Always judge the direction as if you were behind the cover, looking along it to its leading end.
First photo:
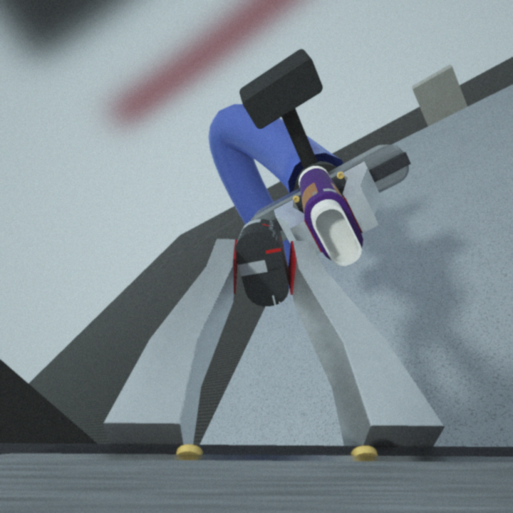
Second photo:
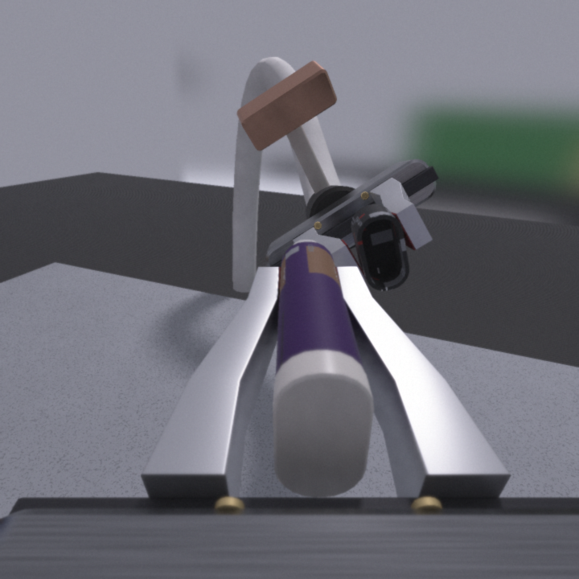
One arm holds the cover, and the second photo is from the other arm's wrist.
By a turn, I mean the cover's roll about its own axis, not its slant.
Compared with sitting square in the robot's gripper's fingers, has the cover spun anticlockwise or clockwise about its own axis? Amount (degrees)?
anticlockwise, 15 degrees
